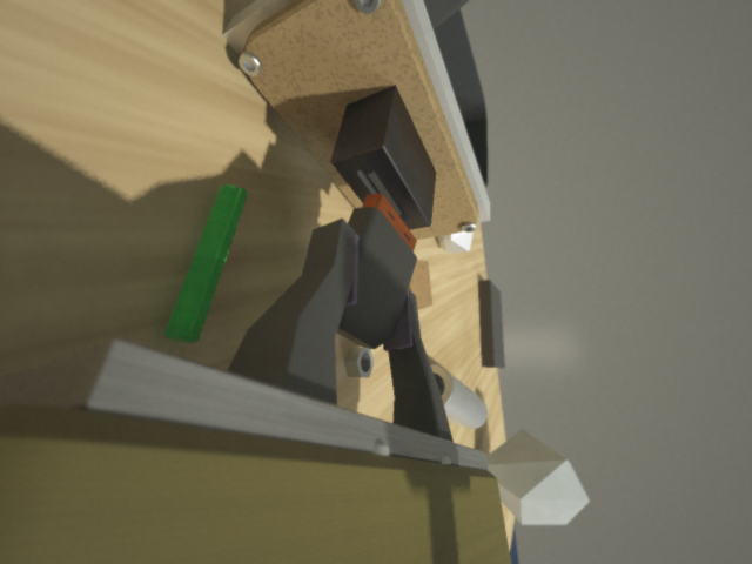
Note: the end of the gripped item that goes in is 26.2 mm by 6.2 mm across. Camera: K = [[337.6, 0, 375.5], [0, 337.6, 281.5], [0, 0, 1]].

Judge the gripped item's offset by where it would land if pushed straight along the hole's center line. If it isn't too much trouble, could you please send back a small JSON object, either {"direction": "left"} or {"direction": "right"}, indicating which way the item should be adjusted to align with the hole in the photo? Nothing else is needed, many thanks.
{"direction": "left"}
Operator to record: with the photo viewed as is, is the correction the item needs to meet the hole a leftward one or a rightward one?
Leftward
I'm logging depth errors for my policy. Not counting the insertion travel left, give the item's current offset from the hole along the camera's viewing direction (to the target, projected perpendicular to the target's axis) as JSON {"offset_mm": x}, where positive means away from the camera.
{"offset_mm": 1.5}
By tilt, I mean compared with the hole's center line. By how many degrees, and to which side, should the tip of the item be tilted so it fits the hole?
8.7° to the left
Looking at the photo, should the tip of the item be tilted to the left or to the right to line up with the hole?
To the left.
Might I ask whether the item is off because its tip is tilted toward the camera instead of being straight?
Yes
